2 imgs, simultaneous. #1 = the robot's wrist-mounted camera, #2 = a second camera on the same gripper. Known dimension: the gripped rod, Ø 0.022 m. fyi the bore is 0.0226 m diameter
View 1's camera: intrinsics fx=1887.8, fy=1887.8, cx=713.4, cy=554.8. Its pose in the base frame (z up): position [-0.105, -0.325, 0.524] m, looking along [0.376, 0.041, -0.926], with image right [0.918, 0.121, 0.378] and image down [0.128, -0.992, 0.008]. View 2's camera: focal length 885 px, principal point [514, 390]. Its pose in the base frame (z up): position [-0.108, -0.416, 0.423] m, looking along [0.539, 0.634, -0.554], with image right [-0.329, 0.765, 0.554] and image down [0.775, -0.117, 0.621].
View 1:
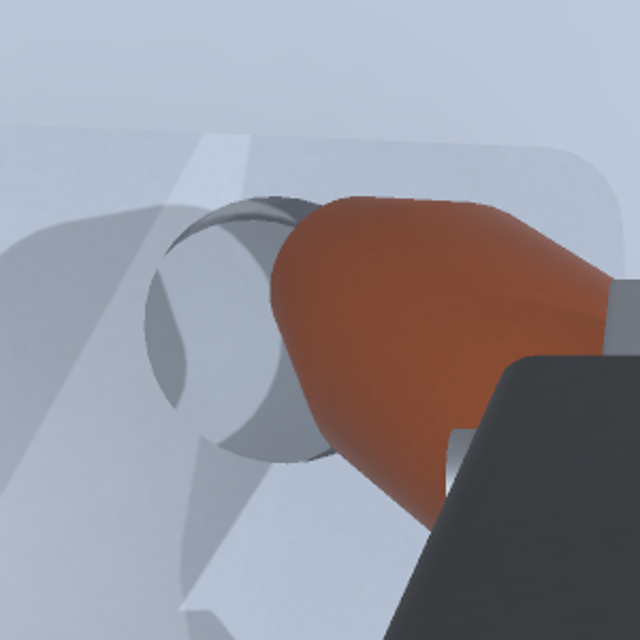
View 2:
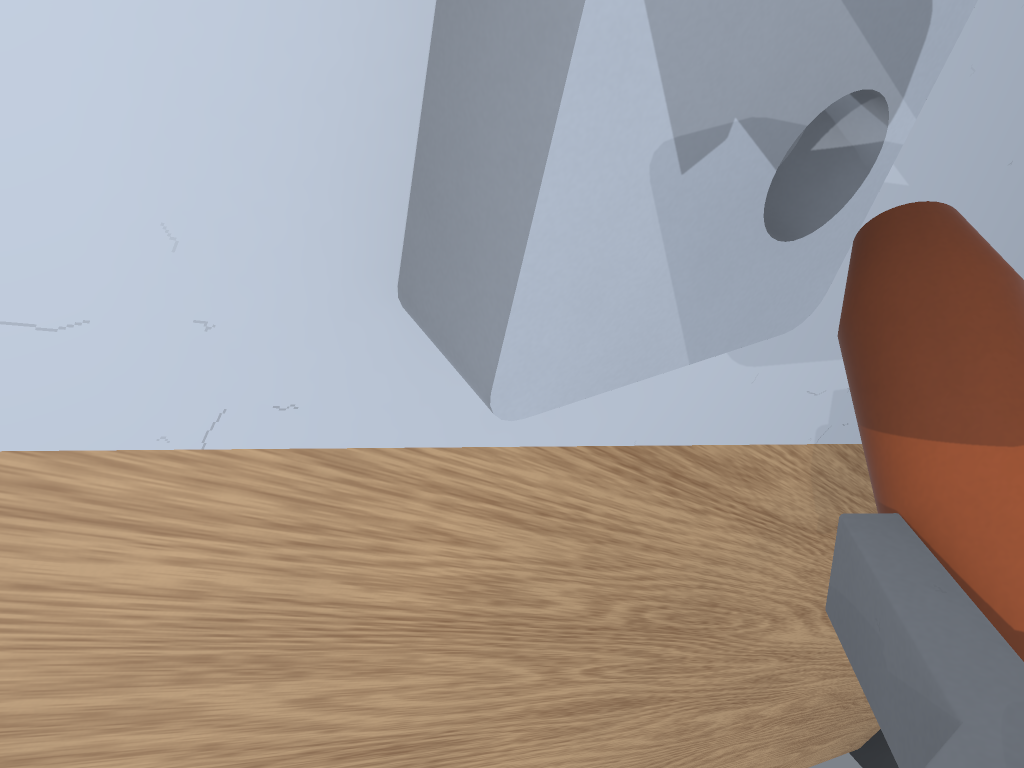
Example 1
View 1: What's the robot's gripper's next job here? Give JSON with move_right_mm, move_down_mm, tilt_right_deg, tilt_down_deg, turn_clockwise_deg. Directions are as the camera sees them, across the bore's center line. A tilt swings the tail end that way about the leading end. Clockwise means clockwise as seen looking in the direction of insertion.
{"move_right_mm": -2.8, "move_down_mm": 2.9, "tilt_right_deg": -20, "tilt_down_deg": -27, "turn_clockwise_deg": 0}
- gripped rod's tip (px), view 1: [346, 277]
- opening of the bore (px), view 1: [282, 330]
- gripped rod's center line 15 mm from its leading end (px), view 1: [450, 352]
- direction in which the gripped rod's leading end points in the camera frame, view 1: [-0.63, -0.46, 0.62]
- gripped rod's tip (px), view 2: [906, 236]
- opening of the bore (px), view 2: [826, 169]
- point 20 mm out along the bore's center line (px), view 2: [949, 248]
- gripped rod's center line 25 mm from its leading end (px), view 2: [955, 403]
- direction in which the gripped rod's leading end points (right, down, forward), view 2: [-0.01, -0.87, 0.50]
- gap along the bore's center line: 13.2 mm
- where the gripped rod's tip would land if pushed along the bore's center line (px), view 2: [830, 186]
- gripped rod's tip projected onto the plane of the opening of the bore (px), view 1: [316, 297]
